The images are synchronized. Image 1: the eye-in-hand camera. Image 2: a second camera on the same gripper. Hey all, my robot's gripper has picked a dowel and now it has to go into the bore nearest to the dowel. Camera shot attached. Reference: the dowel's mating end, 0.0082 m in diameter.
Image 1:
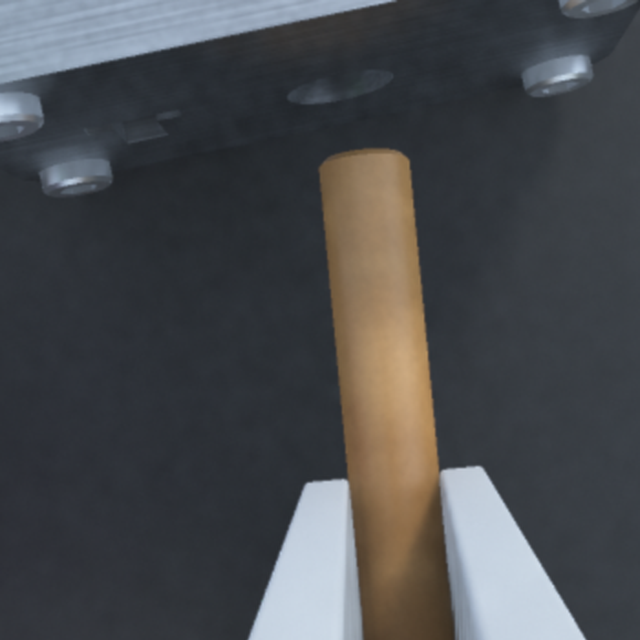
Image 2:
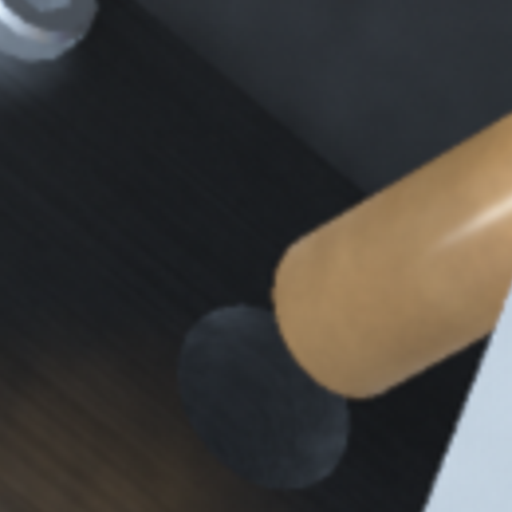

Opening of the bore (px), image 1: [340, 87]
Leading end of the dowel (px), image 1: [363, 158]
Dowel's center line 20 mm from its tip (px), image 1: [384, 376]
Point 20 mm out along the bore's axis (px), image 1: [387, 303]
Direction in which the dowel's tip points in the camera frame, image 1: [-0.10, -1.00, 0.02]
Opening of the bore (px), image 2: [264, 396]
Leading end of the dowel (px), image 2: [335, 319]
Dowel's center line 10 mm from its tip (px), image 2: [474, 239]
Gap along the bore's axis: 6.7 mm
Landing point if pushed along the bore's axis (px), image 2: [256, 383]
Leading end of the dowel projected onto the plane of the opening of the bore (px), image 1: [348, 86]
